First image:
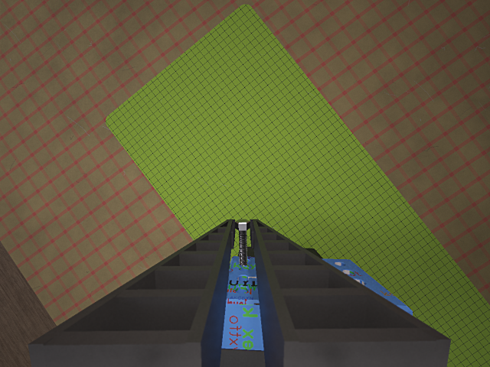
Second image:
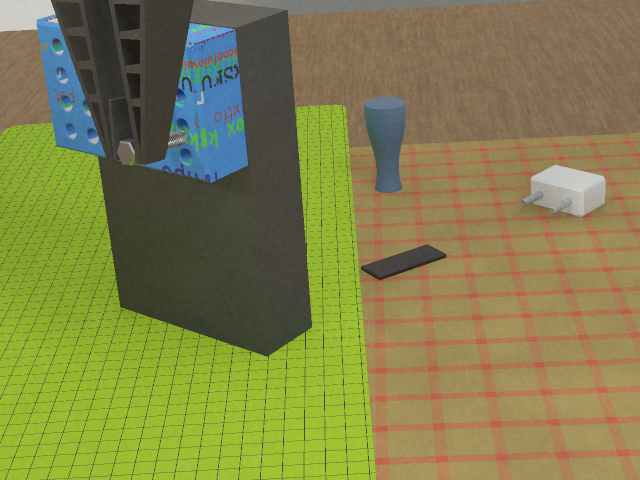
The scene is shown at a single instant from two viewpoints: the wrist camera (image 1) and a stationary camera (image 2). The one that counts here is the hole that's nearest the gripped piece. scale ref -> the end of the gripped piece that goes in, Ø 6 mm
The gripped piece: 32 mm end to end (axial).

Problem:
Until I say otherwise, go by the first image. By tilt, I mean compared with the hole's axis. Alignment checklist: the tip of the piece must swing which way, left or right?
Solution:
left
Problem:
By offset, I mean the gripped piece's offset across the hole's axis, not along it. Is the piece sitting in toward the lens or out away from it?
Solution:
out
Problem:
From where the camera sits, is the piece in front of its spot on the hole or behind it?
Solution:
behind
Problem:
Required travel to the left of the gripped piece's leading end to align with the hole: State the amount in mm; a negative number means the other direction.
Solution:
-0.5
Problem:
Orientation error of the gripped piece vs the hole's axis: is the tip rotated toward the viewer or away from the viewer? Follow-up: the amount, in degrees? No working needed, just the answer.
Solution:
Away, 6°
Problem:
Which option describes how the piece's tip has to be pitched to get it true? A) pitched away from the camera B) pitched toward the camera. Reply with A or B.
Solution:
B
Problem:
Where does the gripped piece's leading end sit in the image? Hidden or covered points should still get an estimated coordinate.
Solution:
[243, 263]
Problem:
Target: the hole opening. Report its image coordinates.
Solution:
[244, 268]
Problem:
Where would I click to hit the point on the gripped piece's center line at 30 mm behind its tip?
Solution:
[242, 224]
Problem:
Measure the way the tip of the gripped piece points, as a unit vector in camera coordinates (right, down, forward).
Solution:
[0.02, 0.99, 0.11]
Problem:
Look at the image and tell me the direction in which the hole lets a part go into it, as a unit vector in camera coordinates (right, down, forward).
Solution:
[-0.01, 1.00, 0.01]
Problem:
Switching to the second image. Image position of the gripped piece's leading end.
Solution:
[181, 137]
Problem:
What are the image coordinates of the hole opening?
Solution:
[182, 127]
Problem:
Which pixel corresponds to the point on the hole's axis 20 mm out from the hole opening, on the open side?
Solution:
[147, 142]
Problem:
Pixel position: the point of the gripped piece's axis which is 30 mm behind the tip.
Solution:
[129, 152]
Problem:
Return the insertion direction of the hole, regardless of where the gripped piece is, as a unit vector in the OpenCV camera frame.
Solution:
[0.61, -0.36, 0.71]
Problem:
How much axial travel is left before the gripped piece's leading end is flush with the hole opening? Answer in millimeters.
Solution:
1.7 mm
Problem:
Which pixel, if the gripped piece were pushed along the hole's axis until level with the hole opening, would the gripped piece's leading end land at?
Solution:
[184, 135]
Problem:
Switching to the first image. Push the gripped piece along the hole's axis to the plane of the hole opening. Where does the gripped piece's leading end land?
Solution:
[243, 266]
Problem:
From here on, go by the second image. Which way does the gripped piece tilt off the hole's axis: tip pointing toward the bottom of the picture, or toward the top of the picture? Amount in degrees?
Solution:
Down, 5°
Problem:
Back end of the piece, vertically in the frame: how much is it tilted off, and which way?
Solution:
5°, up
